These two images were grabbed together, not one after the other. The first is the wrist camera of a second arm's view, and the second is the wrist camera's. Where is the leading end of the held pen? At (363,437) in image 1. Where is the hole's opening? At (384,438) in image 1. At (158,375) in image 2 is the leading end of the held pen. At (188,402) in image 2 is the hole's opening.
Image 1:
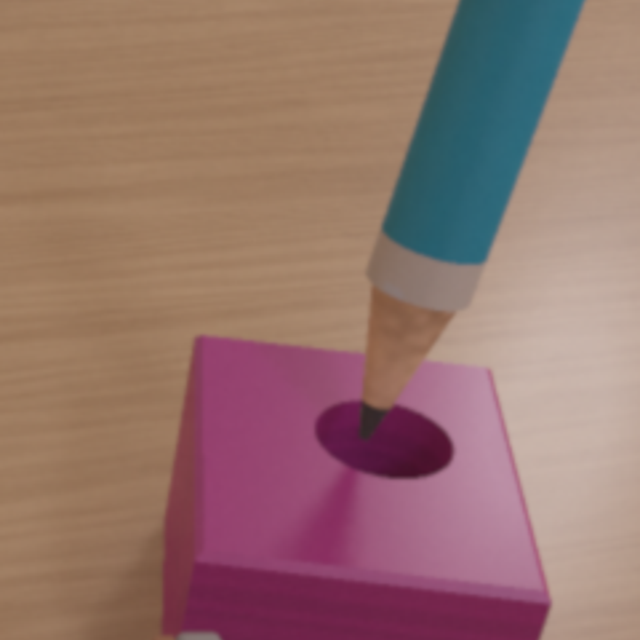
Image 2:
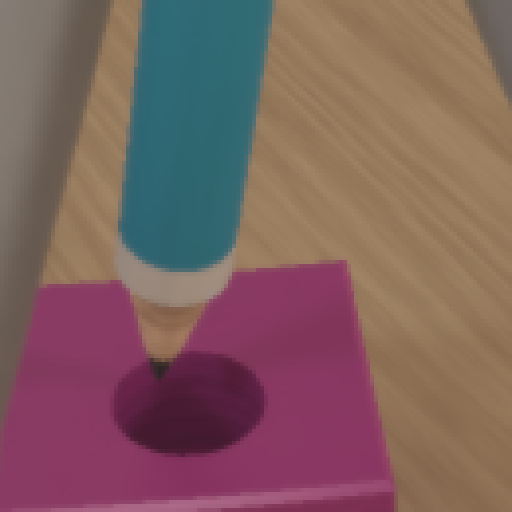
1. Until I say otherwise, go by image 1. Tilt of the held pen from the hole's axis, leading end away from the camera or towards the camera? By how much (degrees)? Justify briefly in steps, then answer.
If it were straight, the held pen would be seen about 58° from end-on
It's seen about 66° from end-on
Its top leans 66 - 58 = 8° away from the camera, so its leading end points towards the camera
Answer: towards, 8°
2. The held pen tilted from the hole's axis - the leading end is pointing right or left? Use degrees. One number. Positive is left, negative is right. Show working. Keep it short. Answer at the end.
Leading end at (363,437)
30 mm back along its center line: (460,167)
If it were straight, that would be at (426,175)
The difference has a component of 31.6 px right
At about 10.72 px/mm, that's 31.6 / 10.72 = 2.9 mm
Its top leans asin(2.9 / 30) = 6° that way, so its leading end points left
Answer: 6
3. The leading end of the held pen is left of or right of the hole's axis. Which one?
left
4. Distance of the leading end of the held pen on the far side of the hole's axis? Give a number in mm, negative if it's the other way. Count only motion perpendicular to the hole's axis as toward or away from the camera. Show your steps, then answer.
Image 1: leading end at (363,437), hole at (384,438)
Image 2: leading end at (158,375), hole at (188,402)
Let g be the gap along the axis, d the offset away from image 1's camera, and s the offset to the right in image 1
s ≈ -2.1 mm
In image 1 it looks -0.4 mm out along the axis: 0.85 g + 0.53 d = -0.4
In image 2 it looks -2.7 mm across the axis (right is positive): 0.98 d - 0.18 s = -2.7
Solving: g = 1.5 mm, d = -3.1 mm
Answer: -3.1
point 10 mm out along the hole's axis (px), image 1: (403,358)
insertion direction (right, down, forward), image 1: [-0.07, 0.81, 0.58]
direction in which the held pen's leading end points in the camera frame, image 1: [-0.21, 0.86, 0.47]
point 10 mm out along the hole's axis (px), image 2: (183,331)
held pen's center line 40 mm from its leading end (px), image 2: (196,92)
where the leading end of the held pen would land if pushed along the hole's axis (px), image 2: (159,386)
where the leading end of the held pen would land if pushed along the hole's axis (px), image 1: (360,449)
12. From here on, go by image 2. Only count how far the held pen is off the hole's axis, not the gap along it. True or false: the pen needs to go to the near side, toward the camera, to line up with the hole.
True
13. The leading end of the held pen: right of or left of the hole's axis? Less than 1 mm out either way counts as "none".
left
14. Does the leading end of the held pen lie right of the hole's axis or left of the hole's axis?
left
